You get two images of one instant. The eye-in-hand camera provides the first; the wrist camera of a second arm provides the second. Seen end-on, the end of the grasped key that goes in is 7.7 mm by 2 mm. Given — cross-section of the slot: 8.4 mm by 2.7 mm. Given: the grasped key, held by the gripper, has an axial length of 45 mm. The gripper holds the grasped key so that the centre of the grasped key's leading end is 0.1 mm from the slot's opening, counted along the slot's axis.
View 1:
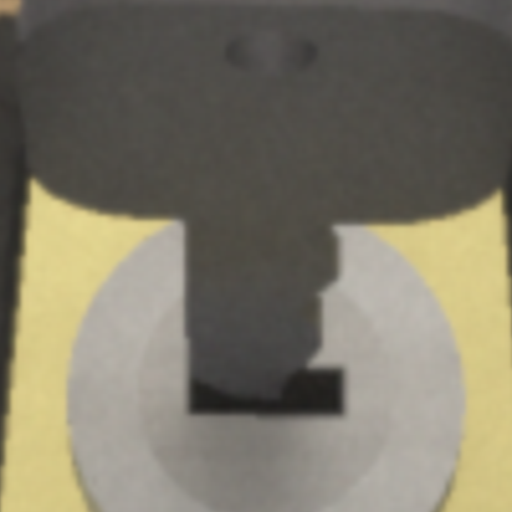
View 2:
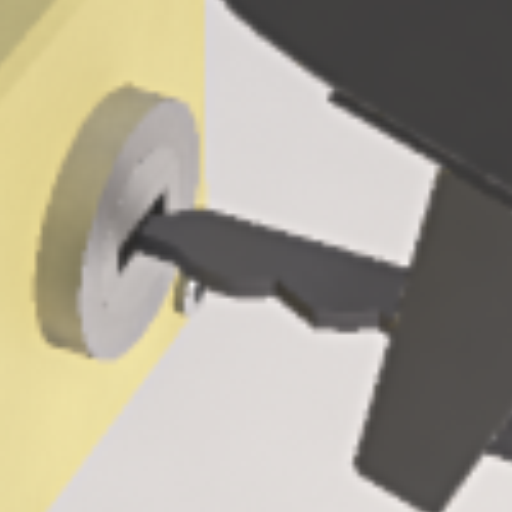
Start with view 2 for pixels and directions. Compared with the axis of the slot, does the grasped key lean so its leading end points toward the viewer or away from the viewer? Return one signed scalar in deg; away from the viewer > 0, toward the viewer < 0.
0
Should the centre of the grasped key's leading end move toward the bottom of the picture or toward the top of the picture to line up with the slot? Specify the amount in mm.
0.2 mm up
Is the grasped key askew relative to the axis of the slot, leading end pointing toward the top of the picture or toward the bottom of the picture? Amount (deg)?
0 degrees
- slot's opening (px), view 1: (265, 390)
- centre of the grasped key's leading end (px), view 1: (259, 379)
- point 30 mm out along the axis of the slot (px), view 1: (275, 147)
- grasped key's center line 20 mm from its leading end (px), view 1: (264, 224)
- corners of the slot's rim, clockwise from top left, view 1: (187, 363), (344, 366), (345, 418), (185, 414)
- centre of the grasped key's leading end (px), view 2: (145, 234)
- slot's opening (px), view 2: (141, 231)
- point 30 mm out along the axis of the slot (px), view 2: (497, 336)
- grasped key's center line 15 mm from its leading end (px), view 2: (320, 286)
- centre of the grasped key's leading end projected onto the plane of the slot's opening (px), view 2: (143, 234)
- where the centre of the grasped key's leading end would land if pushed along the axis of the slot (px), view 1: (259, 380)
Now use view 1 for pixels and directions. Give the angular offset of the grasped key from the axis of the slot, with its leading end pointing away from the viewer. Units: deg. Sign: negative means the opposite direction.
0
